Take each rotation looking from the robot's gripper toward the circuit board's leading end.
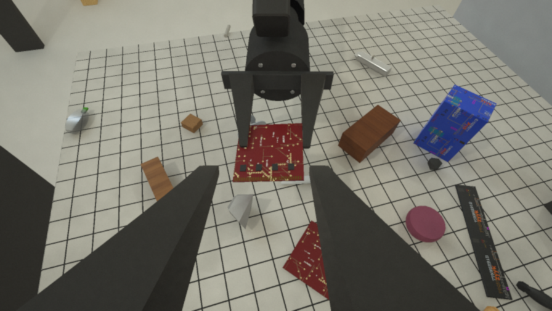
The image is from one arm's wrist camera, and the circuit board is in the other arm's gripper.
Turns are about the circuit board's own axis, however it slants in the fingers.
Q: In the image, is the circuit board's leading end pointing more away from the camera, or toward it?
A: Toward
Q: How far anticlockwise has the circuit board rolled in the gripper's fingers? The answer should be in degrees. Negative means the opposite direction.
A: -4.2
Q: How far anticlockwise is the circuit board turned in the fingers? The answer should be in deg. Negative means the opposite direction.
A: -4.2
